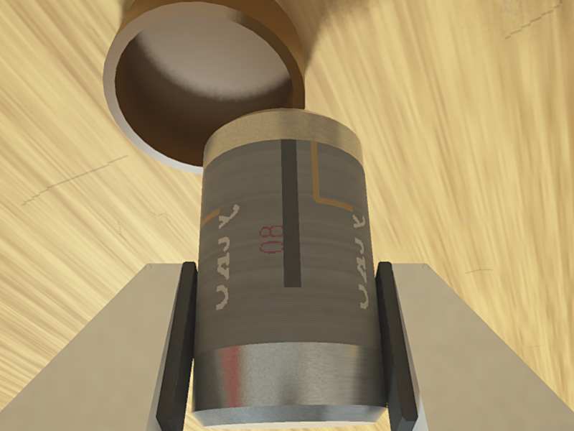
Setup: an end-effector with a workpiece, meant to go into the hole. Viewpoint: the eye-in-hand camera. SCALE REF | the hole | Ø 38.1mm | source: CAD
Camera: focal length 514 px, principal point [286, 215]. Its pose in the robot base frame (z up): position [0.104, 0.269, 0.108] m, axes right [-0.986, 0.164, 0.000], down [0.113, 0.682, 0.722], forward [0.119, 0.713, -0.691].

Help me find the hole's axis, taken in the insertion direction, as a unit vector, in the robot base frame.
[0.00, 0.00, -1.00]

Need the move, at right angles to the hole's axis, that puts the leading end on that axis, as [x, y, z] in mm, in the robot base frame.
[16.1, -4.7, 0.0]

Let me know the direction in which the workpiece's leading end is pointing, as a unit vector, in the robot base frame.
[-0.03, -0.33, -0.94]

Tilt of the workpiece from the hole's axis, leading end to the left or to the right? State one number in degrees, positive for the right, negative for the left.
-4

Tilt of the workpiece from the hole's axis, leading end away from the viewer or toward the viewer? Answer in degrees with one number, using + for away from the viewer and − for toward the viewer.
-19

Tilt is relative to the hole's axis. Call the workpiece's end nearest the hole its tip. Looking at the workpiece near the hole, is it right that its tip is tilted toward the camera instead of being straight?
Yes

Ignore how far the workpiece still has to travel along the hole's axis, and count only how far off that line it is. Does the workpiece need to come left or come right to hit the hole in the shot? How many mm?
Left, 16.8 mm

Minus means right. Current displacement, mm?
-16.8 mm

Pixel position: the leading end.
[283, 148]

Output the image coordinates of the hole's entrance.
[205, 100]

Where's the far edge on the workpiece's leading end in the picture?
[273, 180]

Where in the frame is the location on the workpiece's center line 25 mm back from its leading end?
[285, 269]

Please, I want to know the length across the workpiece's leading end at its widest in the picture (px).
136 px

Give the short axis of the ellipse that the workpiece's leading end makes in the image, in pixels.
72 px

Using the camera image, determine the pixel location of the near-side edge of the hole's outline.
[208, 15]

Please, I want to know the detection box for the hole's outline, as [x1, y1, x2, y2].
[114, 14, 294, 167]

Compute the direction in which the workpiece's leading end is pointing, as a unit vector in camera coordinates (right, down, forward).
[-0.02, -0.91, 0.41]

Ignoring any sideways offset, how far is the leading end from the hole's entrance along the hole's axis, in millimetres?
13.8 mm

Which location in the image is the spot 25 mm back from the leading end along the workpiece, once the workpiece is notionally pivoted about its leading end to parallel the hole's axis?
[282, 244]

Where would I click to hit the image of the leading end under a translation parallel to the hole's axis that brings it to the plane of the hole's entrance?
[283, 108]
